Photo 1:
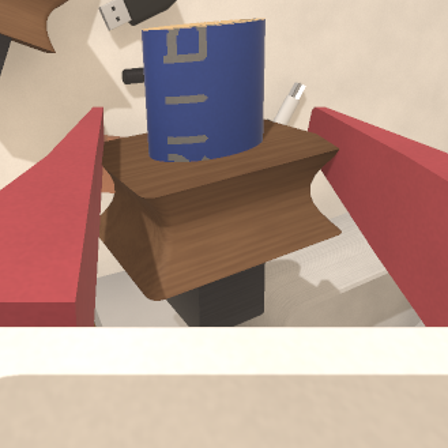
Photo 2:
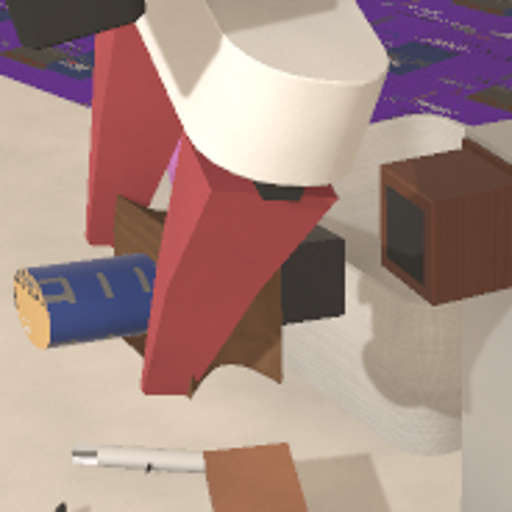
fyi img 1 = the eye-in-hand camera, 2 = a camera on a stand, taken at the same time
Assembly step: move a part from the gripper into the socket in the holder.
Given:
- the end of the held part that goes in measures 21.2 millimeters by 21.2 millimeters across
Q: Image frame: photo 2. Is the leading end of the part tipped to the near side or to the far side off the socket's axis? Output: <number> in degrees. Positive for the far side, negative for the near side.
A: +1
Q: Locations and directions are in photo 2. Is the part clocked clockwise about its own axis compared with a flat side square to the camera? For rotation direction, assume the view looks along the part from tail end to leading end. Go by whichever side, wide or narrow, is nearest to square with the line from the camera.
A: Yes
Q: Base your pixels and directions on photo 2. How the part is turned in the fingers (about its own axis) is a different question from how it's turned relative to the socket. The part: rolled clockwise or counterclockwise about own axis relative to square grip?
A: Counterclockwise
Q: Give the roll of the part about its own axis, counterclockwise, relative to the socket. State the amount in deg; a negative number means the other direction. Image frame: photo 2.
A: +7
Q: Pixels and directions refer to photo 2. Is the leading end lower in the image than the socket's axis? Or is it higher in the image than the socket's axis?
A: Lower
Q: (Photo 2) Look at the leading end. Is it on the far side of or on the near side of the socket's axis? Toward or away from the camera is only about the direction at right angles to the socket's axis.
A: Far side
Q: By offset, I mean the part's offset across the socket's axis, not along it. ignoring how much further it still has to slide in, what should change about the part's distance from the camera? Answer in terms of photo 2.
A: make it closer
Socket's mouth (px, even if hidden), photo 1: [214, 384]
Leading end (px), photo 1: [210, 305]
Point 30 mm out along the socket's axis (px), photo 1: [207, 292]
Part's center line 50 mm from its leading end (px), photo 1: [207, 144]
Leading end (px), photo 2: [328, 266]
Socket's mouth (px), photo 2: [405, 235]
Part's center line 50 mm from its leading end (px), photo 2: [148, 292]
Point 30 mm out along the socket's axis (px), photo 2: [303, 257]
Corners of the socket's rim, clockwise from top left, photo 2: [385, 183], [424, 211], [424, 287], [386, 257]
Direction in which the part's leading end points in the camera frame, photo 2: [0.90, -0.14, 0.42]
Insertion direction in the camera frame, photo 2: [0.89, -0.21, 0.40]
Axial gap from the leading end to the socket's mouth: 21 mm
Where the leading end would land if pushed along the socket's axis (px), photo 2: [399, 250]
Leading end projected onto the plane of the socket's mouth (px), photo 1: [214, 366]
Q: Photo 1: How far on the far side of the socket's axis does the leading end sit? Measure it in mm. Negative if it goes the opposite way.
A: +7
